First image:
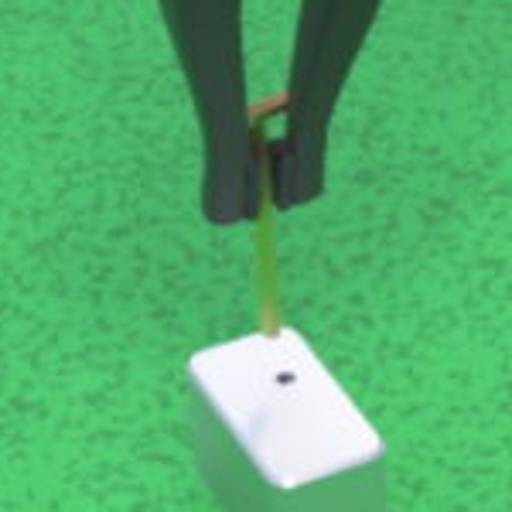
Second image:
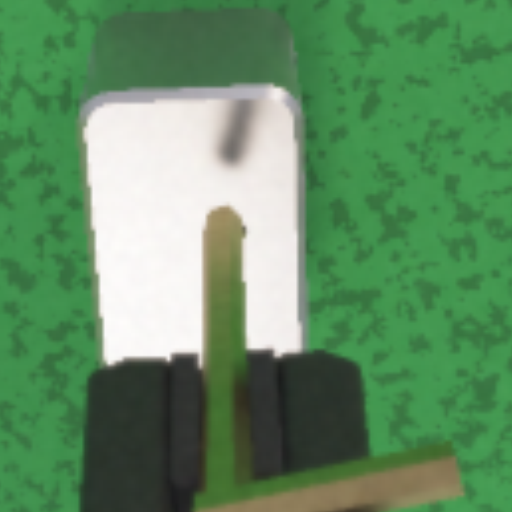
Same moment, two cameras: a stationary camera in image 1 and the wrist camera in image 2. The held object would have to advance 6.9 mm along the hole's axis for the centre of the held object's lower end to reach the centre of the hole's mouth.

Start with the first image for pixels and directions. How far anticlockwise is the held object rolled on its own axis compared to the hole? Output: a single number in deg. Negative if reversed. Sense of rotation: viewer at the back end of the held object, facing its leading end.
12
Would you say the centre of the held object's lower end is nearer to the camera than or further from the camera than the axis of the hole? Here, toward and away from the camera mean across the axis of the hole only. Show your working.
The first image: leading end at (272, 334), hole at (285, 377)
The second image: leading end at (223, 220), hole at (226, 231)
Let g be the gap along the axis, d the offset away from the first image's camera, and s the offset to the right in the first image
s ≈ -1.9 mm
In the first image it looks 8.1 mm out along the axis: 0.8 g + 0.6 d = 8.1
In the second image it looks -1.1 mm out along the axis: 0.45 g - 0.84 d + 0.31 s = -1.1
Solving: g = 6.9 mm, d = 4.3 mm
=> Further
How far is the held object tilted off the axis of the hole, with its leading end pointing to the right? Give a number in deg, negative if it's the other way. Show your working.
Leading end at (272, 334)
50 mm back along its center line: (254, 104)
If it were straight, that would be at (254, 104)
The difference has a component of 0.0 px to the right
At about 5.76 px/mm, that's 0.0 / 5.76 = 0.0 mm
Its back end leans asin(0.0 / 50) = 0° that way
=> 0
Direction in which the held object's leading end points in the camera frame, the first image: [0.01, 0.81, 0.59]
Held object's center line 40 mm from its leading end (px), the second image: (225, 452)
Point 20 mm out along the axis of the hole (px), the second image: (227, 328)
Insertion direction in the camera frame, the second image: [-0.02, -0.48, 0.88]
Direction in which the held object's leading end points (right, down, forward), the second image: [-0.02, -0.48, 0.88]
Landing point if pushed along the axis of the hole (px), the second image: (222, 191)
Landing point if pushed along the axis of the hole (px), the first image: (274, 364)
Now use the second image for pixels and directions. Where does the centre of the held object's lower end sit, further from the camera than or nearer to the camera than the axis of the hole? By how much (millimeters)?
Nearer, 4.7 mm
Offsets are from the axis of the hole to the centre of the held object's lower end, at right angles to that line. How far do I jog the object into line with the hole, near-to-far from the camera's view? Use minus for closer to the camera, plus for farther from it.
+4.7 mm
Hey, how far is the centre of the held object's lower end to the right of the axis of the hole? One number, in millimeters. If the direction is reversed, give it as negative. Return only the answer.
-0.3
